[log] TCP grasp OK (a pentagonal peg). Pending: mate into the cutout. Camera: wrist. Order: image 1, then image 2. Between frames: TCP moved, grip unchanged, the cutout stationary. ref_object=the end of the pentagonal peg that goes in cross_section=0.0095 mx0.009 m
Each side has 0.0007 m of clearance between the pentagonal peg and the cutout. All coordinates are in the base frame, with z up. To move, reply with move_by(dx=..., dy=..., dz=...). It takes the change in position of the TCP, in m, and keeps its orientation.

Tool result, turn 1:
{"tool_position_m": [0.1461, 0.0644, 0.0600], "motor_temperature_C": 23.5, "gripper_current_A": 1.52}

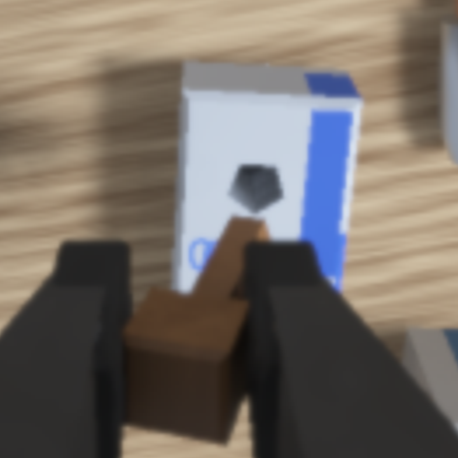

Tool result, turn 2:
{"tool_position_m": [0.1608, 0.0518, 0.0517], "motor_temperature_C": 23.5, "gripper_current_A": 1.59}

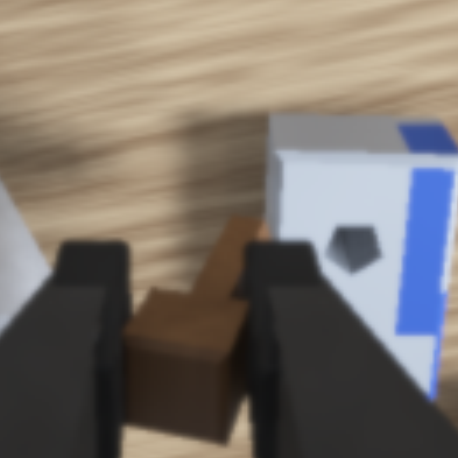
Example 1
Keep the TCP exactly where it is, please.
move_by(dx=0.0000, dy=0.0000, dz=0.0000)

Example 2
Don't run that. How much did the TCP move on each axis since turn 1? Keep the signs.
[0.0147, -0.0126, -0.0083]

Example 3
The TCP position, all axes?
[0.1608, 0.0518, 0.0517]
